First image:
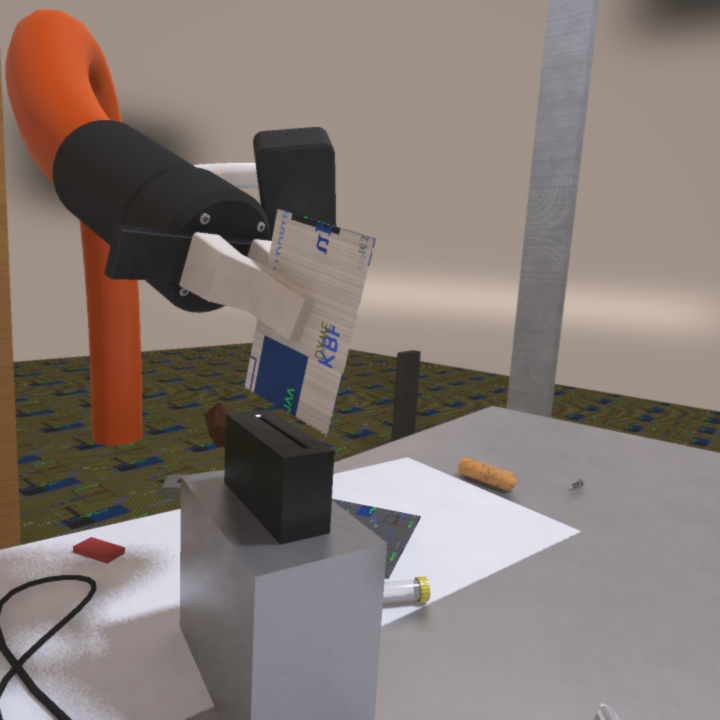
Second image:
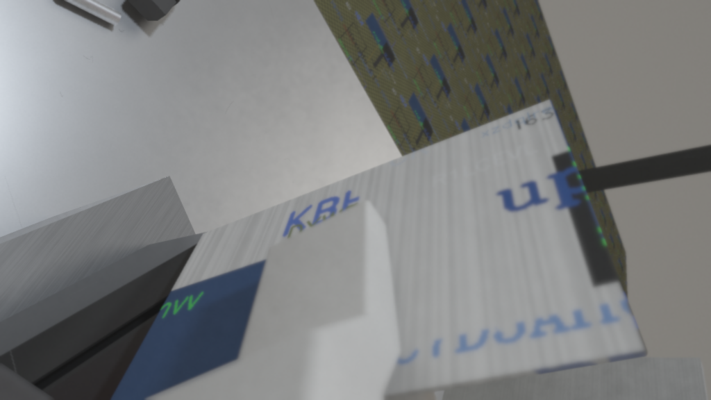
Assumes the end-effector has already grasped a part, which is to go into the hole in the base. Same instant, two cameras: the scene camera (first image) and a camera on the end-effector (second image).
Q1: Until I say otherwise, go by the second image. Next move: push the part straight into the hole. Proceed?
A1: No. Swing the part's rear end 10° down in the image and 9° towards the camera, pivoting on its leading end. Twist it 22° clockwise, as seen from its rear end. Move the part 1 mm down in the image and 1 mm towards the camera. Then push it straight in.

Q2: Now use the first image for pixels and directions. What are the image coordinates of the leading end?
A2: (284, 410)

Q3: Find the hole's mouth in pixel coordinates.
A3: (280, 430)

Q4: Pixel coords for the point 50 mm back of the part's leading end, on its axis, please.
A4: (306, 306)

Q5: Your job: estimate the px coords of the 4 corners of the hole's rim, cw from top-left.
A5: (257, 415), (260, 415), (308, 447), (304, 447)

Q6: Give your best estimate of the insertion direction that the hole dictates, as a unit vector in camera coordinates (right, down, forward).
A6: [-0.06, 0.99, 0.16]

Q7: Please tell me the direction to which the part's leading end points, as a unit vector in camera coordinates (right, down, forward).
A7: [-0.23, 0.93, 0.30]

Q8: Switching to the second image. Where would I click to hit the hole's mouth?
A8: (128, 328)

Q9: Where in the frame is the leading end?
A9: (156, 320)

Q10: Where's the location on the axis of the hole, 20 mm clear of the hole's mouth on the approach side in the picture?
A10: (183, 325)

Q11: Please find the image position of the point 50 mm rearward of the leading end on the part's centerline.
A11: (362, 257)

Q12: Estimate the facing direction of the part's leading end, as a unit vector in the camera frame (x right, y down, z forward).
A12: [-0.86, 0.31, 0.41]

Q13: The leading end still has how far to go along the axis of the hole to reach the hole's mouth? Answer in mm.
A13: 10 mm

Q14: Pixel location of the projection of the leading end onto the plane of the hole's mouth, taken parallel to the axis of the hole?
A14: (131, 321)

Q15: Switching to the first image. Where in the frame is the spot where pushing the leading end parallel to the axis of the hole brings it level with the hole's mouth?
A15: (283, 430)
